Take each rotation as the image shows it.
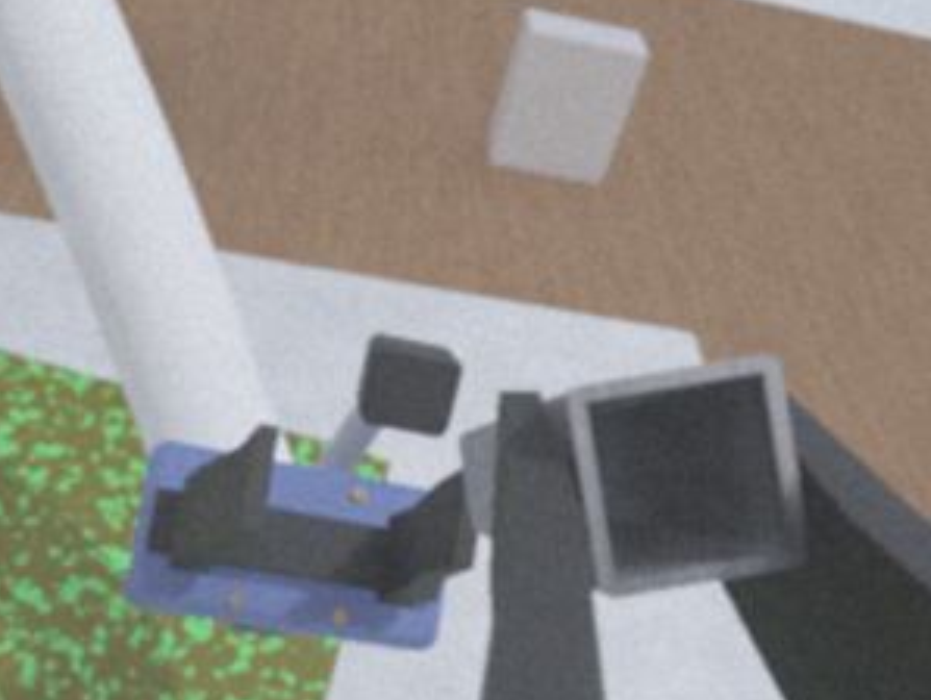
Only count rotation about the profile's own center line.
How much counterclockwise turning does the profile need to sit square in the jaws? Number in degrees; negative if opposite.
-9.8
